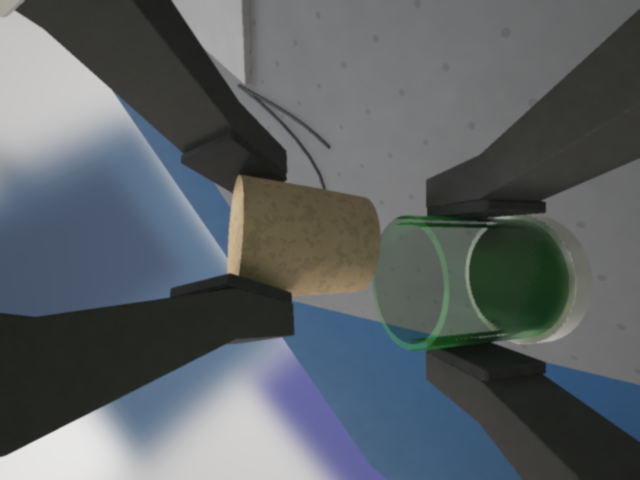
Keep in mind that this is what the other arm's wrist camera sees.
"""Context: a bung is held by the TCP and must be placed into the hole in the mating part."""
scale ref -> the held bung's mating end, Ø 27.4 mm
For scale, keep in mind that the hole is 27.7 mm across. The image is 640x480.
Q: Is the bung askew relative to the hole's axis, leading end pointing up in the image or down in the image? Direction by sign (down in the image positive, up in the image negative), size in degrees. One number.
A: 3.2
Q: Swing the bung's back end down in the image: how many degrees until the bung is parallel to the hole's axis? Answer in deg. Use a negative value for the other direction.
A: 3.2
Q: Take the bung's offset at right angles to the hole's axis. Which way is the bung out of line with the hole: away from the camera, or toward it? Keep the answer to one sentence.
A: It is out of line away from the camera.
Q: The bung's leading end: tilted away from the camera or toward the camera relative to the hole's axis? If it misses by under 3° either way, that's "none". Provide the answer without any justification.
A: none
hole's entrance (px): [403, 282]
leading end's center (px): [357, 244]
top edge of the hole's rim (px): [402, 222]
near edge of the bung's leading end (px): [380, 241]
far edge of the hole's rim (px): [374, 279]
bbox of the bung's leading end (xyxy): [339, 196, 380, 291]
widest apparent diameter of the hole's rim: 122 px
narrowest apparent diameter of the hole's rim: 68 px
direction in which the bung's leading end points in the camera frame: [0.94, 0.06, 0.33]
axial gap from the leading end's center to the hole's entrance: 4.5 mm
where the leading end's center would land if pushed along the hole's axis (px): [372, 244]
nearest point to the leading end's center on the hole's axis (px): [386, 282]
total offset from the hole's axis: 17.3 mm
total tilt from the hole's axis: 3.3°
